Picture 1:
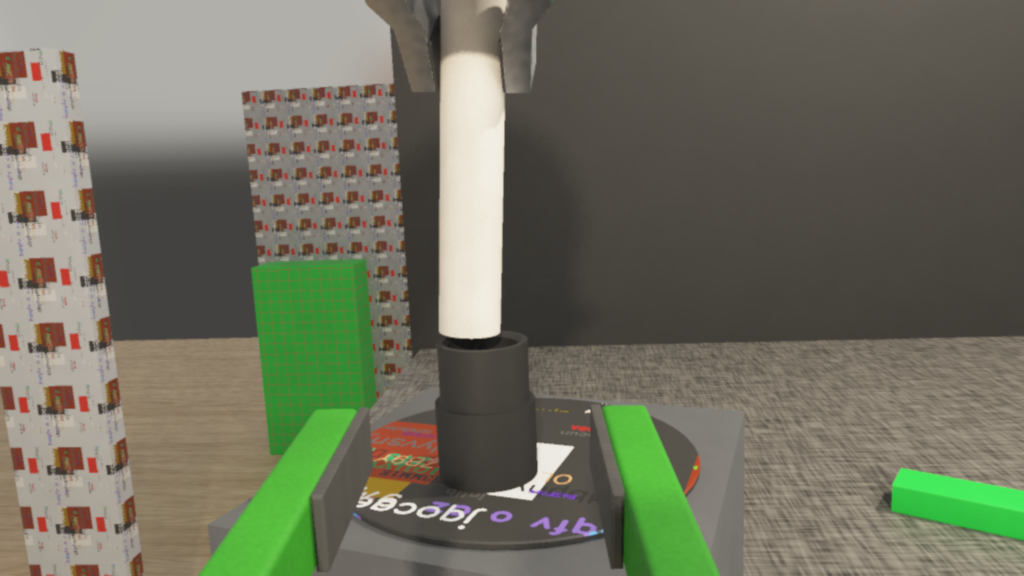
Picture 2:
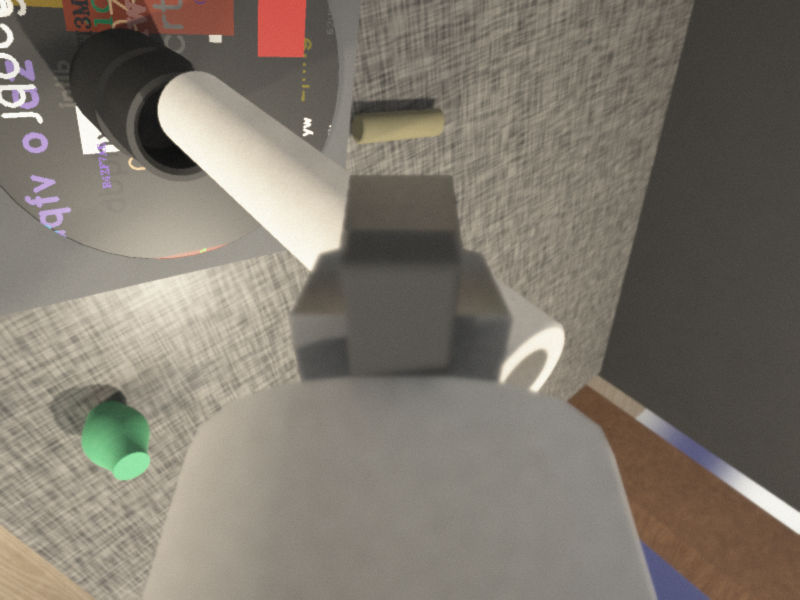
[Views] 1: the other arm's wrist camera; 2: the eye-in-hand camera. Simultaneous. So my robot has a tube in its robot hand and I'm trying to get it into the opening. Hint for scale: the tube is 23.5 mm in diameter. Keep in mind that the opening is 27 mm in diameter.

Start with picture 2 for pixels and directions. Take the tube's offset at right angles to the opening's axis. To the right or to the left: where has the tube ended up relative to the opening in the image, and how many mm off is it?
To the right, 4.2 mm

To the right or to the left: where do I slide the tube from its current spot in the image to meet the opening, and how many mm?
To the left, 4.2 mm

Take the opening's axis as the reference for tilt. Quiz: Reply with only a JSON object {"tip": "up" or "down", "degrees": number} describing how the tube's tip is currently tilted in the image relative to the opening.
{"tip": "up", "degrees": 4}

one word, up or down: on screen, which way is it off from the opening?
up
